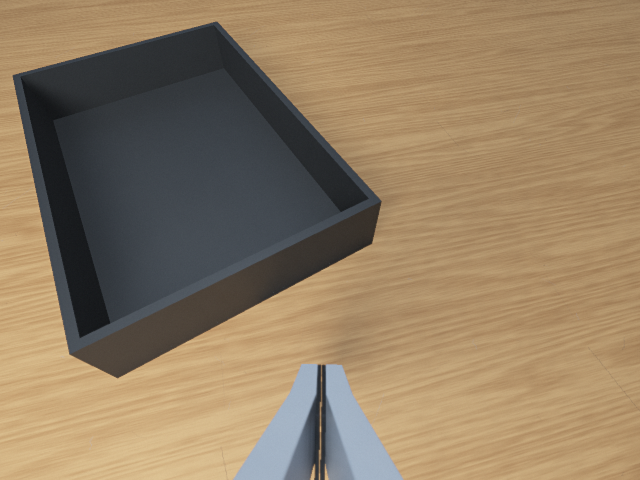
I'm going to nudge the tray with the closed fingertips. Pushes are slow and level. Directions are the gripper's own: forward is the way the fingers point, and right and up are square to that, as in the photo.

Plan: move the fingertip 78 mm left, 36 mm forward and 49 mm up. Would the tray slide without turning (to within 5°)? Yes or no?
No
